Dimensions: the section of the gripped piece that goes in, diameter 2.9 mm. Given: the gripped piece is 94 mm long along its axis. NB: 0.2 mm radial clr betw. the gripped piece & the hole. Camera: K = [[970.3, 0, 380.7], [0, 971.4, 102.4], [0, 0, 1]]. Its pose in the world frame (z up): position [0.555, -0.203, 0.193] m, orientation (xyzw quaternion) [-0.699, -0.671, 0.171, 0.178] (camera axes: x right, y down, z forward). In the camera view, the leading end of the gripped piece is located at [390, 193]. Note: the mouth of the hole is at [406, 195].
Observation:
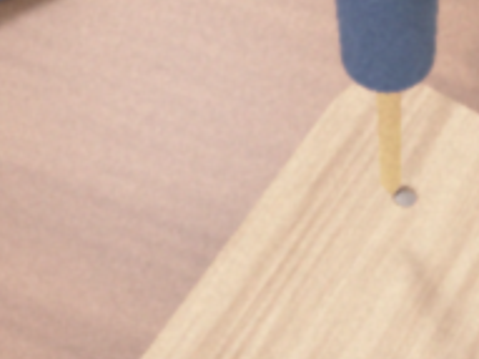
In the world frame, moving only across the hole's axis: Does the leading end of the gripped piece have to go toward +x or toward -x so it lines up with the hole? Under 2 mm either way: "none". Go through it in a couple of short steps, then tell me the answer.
Move to the right ≈ 2.2 mm, along [0.09, 1.00, 0.00]
Move away from the viewer ≈ 3.3 mm, along [-1.00, 0.09, 0.00]
x: 2.2 × 0.09 + 3.3 × -1.0 = -3.1 mm
=> -x

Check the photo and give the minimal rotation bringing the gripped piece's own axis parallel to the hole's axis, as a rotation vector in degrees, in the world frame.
[-1, 1, 0]

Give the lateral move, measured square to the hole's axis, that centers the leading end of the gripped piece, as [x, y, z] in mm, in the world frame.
[-3.1, 2.4, 0.0]

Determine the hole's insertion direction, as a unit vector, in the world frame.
[0.00, 0.00, -1.00]

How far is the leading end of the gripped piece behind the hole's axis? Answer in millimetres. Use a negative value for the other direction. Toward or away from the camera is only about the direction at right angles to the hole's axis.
-3.3

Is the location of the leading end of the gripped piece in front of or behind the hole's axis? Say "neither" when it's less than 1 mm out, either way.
In front

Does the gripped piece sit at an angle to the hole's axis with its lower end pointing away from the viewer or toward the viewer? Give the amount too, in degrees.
Toward, 1°

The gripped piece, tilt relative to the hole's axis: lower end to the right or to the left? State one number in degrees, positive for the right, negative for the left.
1

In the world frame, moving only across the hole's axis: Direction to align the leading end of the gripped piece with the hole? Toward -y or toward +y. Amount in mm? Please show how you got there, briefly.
Move to the right ≈ 2.2 mm, along [0.09, 1.00, 0.00]
Move away from the viewer ≈ 3.3 mm, along [-1.00, 0.09, 0.00]
y: 2.2 × 1.0 + 3.3 × 0.09 = 2.5 mm
=> +y, 2.5 mm

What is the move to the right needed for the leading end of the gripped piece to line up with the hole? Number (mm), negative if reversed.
2.2
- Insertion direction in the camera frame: [0.00, 0.48, 0.88]
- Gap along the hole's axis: 8.0 mm
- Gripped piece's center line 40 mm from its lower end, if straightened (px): [394, 38]
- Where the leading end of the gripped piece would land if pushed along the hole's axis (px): [390, 215]
